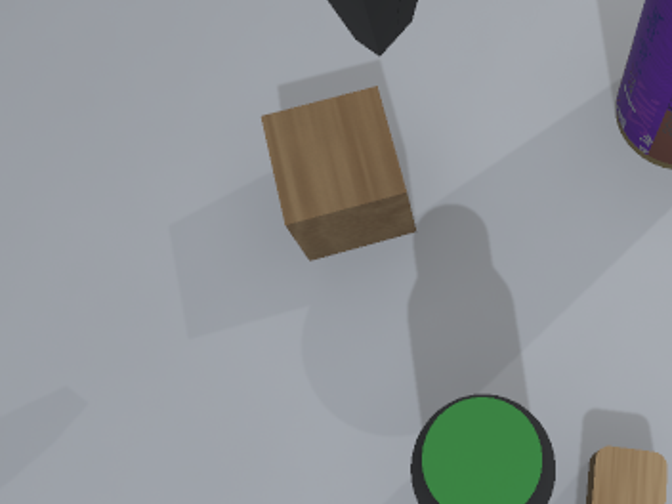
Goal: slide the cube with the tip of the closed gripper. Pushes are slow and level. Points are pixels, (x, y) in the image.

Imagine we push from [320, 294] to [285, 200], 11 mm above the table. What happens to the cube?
It slides, and turns clockwise by about 50° (seen from above).
